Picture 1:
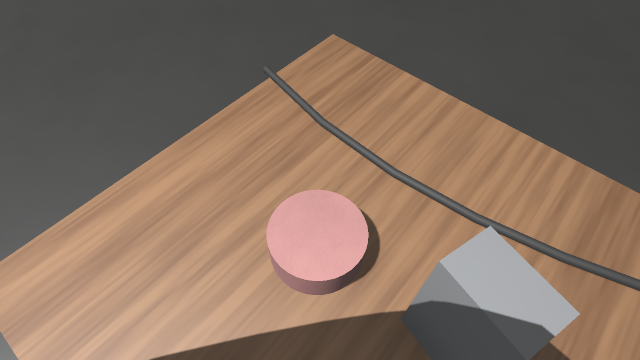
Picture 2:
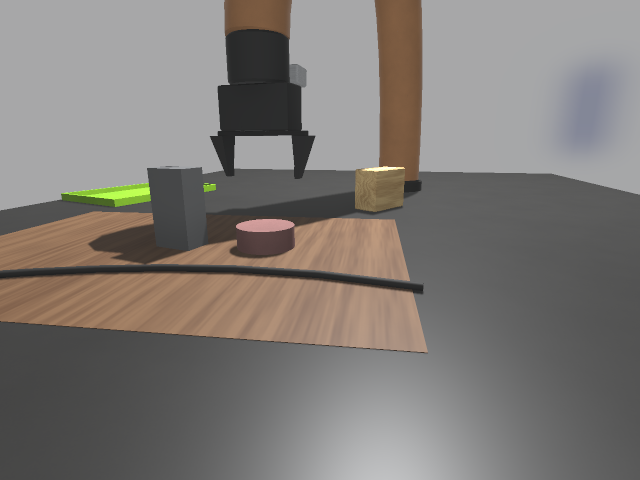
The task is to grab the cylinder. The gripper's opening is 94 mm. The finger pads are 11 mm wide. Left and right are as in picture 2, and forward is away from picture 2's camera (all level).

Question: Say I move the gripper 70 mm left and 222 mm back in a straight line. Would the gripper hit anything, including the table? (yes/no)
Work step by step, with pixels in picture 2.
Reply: Path of the gripper's tip: (263, 177) to (121, 208)
Height above the table: 48 mm to 48 mm
Nothing is in the way.
Answer: no
